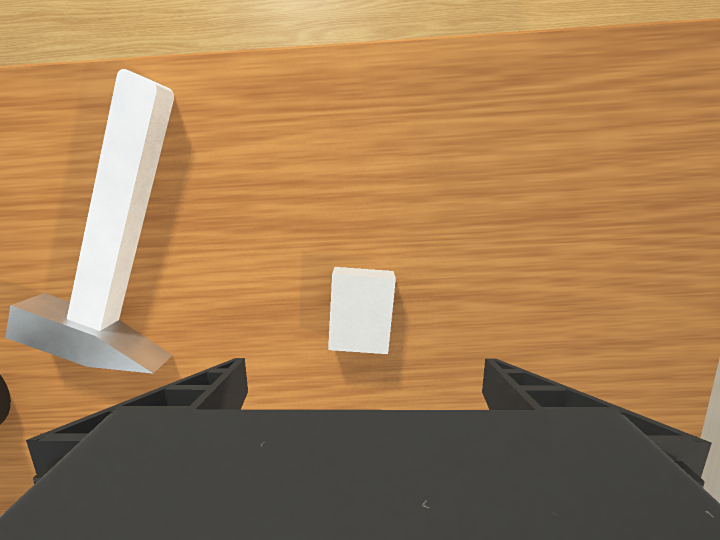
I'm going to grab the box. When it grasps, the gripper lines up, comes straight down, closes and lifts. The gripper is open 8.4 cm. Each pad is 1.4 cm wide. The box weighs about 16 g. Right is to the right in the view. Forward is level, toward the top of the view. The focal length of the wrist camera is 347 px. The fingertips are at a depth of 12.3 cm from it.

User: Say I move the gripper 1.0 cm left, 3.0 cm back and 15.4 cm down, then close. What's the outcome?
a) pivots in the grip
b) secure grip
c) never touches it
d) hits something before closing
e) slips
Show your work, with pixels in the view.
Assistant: Open fingertips: (299, 302) and (403, 302)
Their height above the table: 0.5 cm
Way in: clear.
The fingers overlap it by 1.6 cm from their tips.
Width at the pads: 4.6 cm
Once gripped, the pads press on it head-on.
Weight: about 16 g
Center of mass: (361, 310), 0.5 cm horizontally from the middle of where it's gripped
The pads can hold that.
Answer: b
